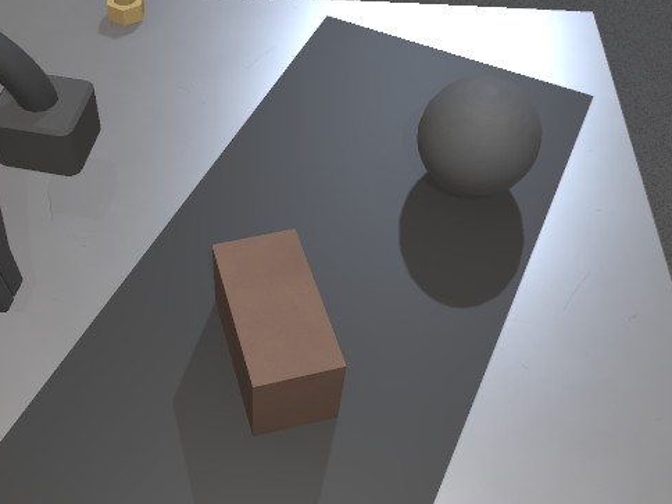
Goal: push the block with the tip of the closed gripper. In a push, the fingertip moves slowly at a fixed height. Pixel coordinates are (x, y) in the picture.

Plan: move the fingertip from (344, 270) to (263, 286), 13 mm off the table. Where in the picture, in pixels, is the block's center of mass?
(274, 330)

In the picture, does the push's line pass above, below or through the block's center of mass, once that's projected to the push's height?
Above it

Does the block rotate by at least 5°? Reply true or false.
true
